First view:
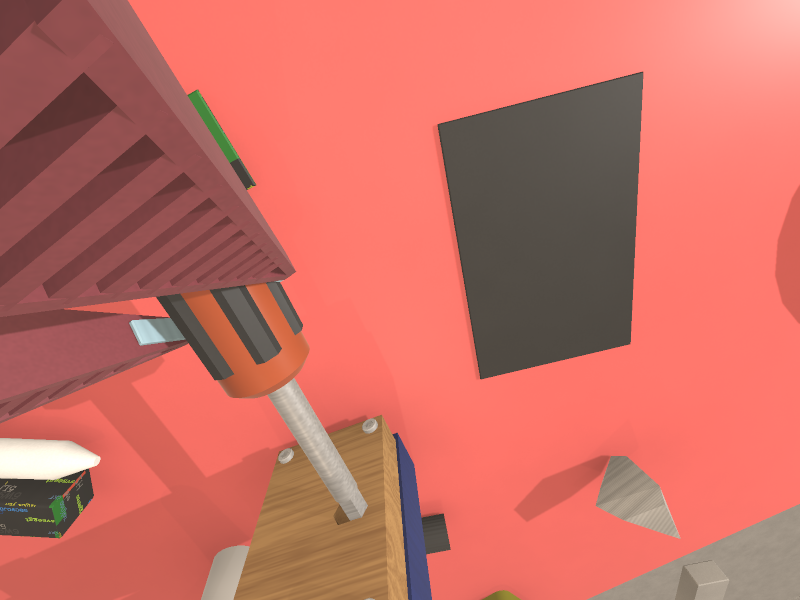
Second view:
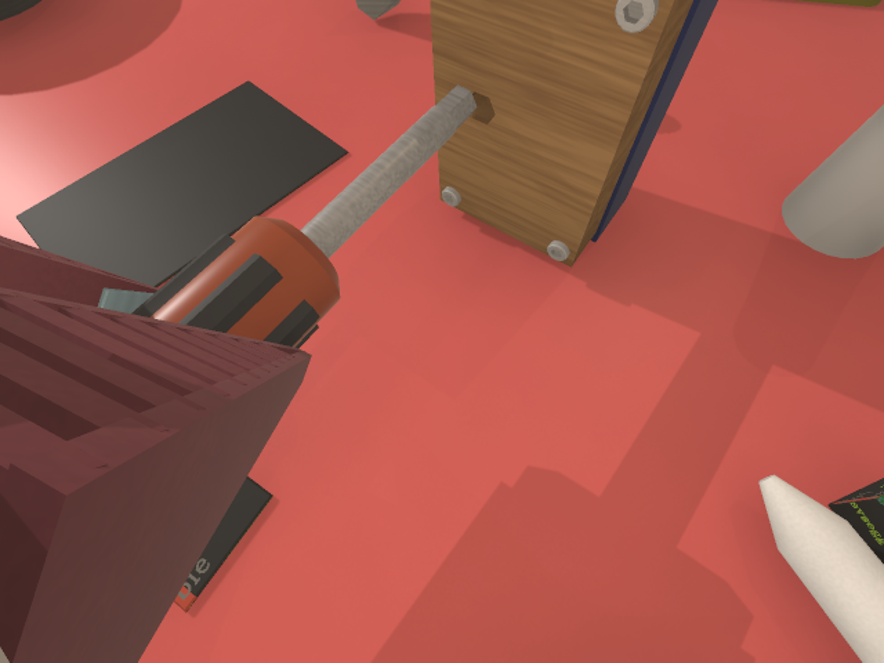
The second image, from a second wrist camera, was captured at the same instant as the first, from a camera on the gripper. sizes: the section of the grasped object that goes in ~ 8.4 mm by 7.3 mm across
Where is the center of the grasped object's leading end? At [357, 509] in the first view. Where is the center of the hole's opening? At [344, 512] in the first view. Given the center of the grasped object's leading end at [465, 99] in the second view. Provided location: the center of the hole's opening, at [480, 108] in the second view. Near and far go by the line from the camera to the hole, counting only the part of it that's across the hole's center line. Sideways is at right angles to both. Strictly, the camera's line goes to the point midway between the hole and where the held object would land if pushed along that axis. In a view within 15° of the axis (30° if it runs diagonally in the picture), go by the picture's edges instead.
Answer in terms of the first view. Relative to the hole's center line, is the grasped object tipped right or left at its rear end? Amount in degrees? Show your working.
Leading end at [357, 509]
50 mm back along its center line: [290, 402]
If it were straight, that would be at [286, 405]
The difference has a component of 5.1 px right
At about 3.72 px/mm, that's 5.1 / 3.72 = 1.4 mm
Its rear end leans asin(1.4 / 50) = 2° that way, so its leading end points left
Final answer: Right, 2°
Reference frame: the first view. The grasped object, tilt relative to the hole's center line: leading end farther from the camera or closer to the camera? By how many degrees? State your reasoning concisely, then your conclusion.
Leading end at [357, 509]
50 mm back along its center line: [290, 402]
If it were straight, that would be at [286, 405]
The difference has a component of 0.5 px farther from the camera
At about 1.67 px/mm, that's 0.5 / 1.67 = 0.3 mm
Its rear end leans asin(0.3 / 50) = 0° that way
Final answer: 0°
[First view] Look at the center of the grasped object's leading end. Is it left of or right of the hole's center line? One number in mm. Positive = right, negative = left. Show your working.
Leading end at [357, 509], hole at [344, 512]
Gap along the axis ≈ 0.2 mm
Pushed straight in, it lands at [357, 510]
Its miss has a component of 11.8 px right
Scale that way ≈ 3.18 px/mm
Offset = 11.8 / 3.18 = 3.7 mm
Final answer: 3.7
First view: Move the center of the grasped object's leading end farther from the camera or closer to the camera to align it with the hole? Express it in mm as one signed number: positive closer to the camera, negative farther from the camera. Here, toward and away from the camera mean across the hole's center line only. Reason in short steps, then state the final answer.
The first view: leading end at [357, 509], hole at [344, 512]
The second view: leading end at [465, 99], hole at [480, 108]
Let g be the gap along the axis, d the offset away from the first view's camera, and s the offset to the right in the first view
s ≈ 3.7 mm
In the first view it looks -2.3 mm out along the axis: 0.69 g + 0.72 d - 0.01 s = -2.3
In the second view it looks -4.5 mm across the axis (right is positive): 0.93 d - 0.38 s = -4.5
Solving: g = 0.2 mm, d = -3.3 mm
Final answer: -3.3
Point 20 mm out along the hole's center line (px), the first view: [319, 475]
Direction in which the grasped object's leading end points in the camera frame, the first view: [0.34, 0.86, 0.38]
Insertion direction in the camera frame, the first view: [0.36, 0.84, 0.39]
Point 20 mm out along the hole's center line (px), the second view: [436, 153]
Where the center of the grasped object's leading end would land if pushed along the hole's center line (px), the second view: [465, 99]
